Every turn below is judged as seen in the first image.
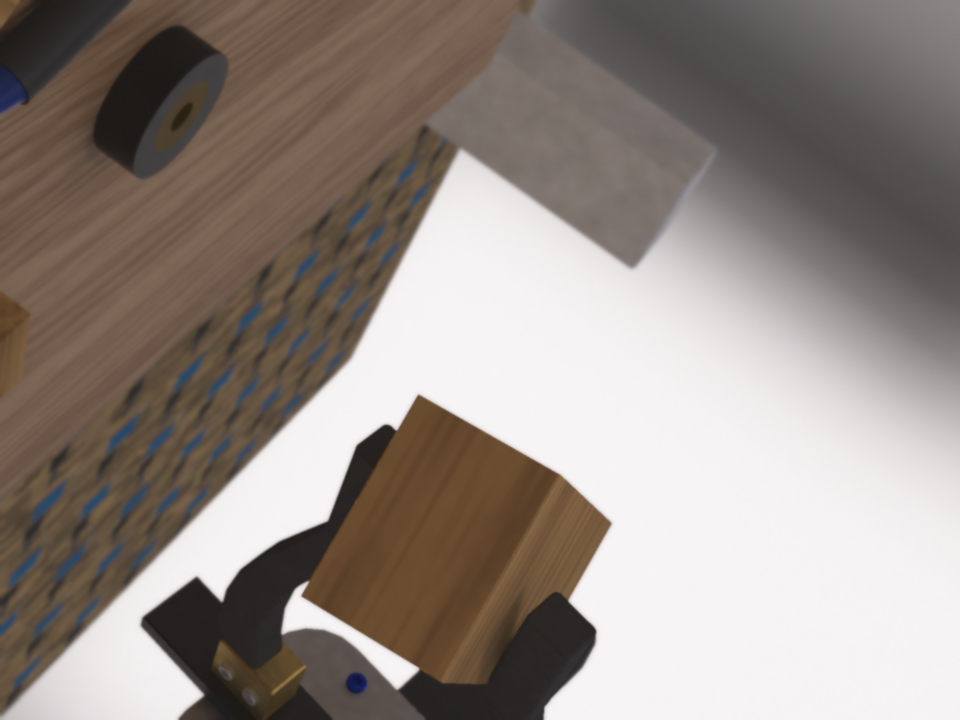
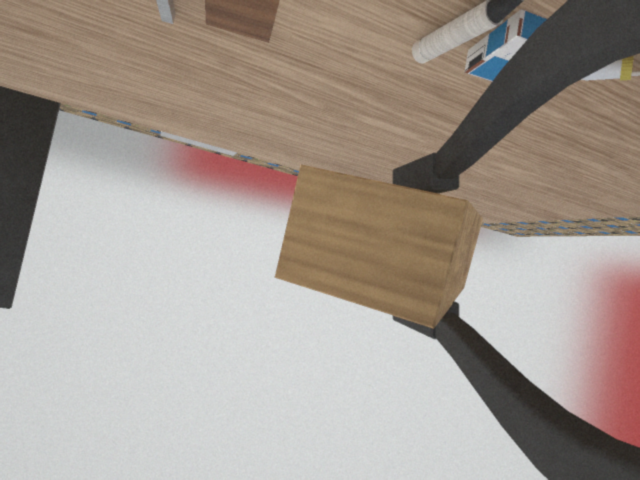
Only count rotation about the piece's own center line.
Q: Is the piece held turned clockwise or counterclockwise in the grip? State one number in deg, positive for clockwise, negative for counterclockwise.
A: -14.4
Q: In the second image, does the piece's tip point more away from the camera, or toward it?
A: Away
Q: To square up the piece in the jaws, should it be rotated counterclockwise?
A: No
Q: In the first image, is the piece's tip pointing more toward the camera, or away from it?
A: Toward
